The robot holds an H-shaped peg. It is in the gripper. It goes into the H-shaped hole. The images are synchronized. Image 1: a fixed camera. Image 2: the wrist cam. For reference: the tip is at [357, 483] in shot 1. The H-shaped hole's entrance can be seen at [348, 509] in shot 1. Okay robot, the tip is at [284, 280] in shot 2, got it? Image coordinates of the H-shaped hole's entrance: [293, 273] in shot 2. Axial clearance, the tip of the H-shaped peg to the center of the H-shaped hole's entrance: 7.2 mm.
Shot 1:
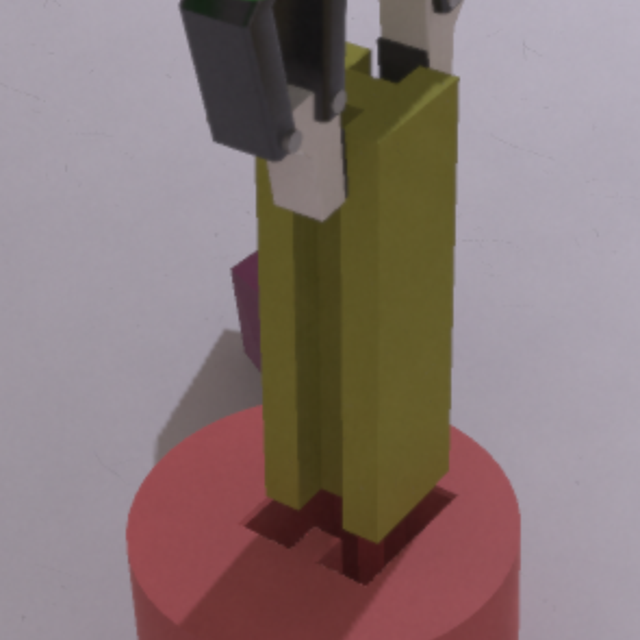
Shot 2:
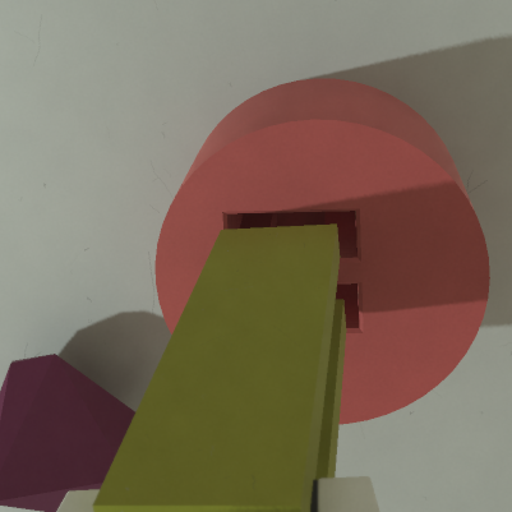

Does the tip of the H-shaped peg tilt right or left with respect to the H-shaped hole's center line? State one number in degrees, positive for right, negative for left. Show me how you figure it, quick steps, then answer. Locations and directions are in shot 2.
Tip at [284, 280]
50 mm back along its center line: [257, 389]
If it were straight, that would be at [269, 388]
The difference has a component of 11.7 px left
At about 4.91 px/mm, that's 11.7 / 4.91 = 2.4 mm
Its rear end leans asin(2.4 / 50) = 3° that way, so its tip points right
Final answer: 3

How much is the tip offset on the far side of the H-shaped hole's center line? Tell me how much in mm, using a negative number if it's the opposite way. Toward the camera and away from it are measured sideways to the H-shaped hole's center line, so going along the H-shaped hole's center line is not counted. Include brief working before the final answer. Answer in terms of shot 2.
Shot 2: tip at [284, 280], H-shaped hole at [293, 273]
Shot 1: tip at [357, 483], H-shaped hole at [348, 509]
Let g be the gap along the axis, d the offset away from shot 2's camera, and s the offset to the right in shot 2
s ≈ -2.3 mm
In shot 2 it looks 2.1 mm out along the axis: 0.43 g + 0.9 d + 0.01 s = 2.1
In shot 1 it looks 5.8 mm out along the axis: 0.74 g + 0.49 d - 0.46 s = 5.8
Solving: g = 7.1 mm, d = -1.0 mm
Final answer: -1.0

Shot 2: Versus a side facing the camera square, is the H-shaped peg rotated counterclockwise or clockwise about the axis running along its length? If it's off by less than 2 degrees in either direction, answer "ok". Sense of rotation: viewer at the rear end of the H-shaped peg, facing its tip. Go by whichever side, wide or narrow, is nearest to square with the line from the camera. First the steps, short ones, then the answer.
Across its tip, its midline runs from [227, 282] to [341, 278]
Square to the camera, that would run from [228, 266] to [340, 294]
So it's rolled about 18° counterclockwise
Final answer: counterclockwise

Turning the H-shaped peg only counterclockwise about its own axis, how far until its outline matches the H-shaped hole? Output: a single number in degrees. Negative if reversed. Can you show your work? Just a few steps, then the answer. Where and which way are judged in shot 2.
Across its tip, its midline runs from [227, 282] to [341, 278]
Matched to the H-shaped hole, that would run from [227, 280] to [342, 280]
So it's rolled about 3° counterclockwise
Final answer: -3

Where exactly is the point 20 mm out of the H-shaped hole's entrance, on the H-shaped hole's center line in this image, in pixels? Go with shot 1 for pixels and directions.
[345, 443]

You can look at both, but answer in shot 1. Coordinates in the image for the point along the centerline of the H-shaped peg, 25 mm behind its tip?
[357, 395]

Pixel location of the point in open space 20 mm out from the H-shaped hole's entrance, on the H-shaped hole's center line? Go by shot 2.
[289, 308]

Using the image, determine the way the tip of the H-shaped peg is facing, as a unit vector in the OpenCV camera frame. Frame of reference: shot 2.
[0.13, -0.28, 0.95]

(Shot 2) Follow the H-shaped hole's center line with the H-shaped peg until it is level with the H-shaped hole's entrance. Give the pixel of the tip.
[285, 268]

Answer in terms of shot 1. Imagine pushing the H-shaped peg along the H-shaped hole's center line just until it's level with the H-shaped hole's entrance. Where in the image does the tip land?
[358, 507]

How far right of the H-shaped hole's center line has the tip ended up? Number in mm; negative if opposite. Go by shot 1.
2.4

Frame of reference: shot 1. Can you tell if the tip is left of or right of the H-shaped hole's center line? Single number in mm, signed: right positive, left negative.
2.4
